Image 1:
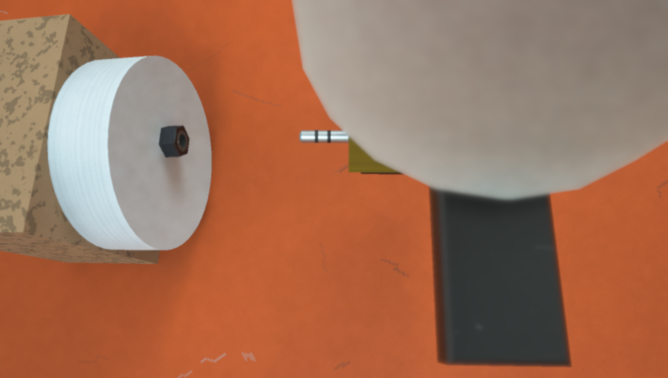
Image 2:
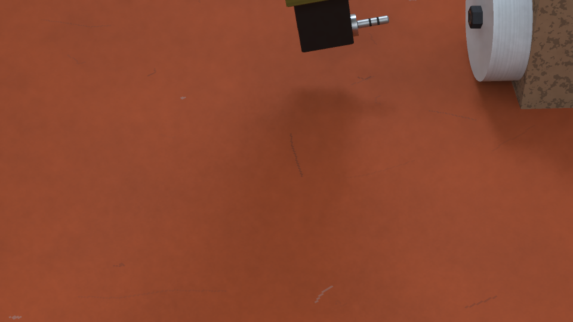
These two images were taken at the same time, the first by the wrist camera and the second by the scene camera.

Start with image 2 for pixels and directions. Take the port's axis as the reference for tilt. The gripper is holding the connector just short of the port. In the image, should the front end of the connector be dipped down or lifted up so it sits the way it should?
down

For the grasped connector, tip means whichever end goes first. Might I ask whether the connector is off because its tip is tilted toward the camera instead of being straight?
Yes
